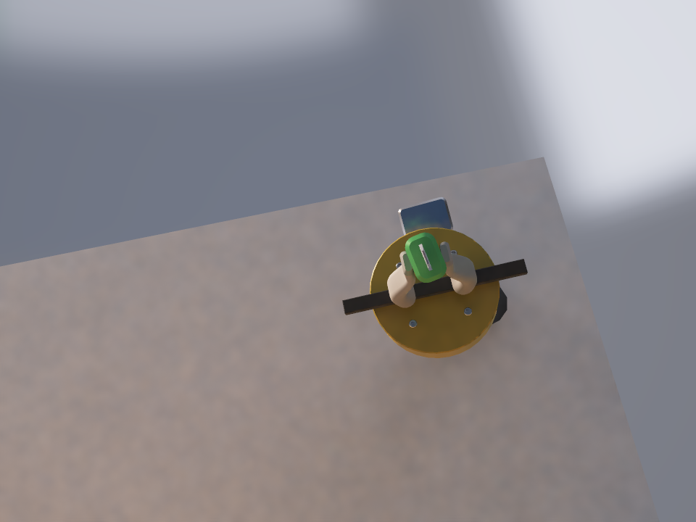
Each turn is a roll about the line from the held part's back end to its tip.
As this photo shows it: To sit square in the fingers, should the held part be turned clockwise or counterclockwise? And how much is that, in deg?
9 degrees clockwise
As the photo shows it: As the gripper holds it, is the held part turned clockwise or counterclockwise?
counterclockwise
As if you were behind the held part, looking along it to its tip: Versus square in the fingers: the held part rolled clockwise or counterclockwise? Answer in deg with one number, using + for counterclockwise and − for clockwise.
-9
